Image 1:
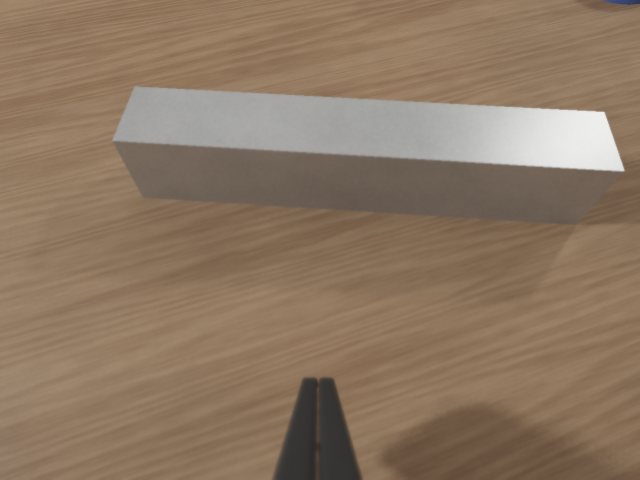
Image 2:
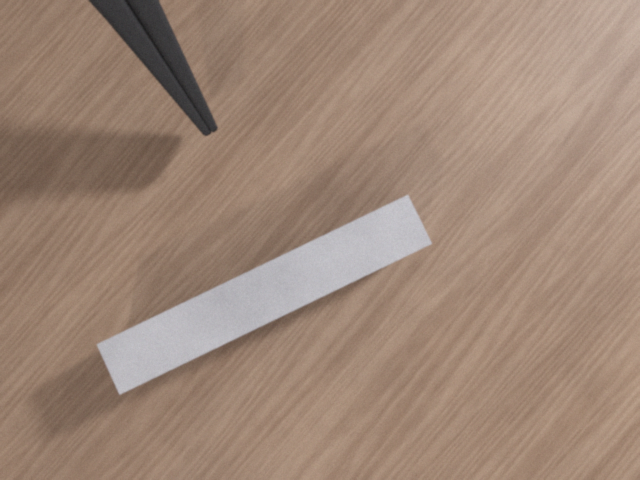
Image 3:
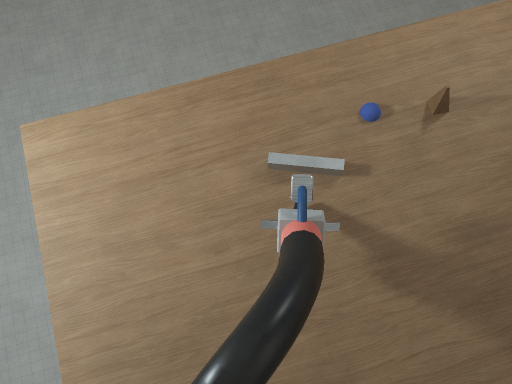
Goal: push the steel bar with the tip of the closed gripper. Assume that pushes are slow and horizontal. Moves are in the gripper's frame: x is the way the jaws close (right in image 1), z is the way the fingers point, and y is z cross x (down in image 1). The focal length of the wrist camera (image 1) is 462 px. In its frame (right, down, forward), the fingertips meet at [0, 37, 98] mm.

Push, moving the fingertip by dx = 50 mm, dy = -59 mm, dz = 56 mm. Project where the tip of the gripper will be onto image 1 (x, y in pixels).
[483, 131]

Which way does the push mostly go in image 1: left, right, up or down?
up

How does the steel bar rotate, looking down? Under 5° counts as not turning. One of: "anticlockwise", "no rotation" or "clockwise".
anticlockwise

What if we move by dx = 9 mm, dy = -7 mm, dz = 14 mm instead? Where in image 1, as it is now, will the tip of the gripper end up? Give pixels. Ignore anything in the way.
[356, 351]
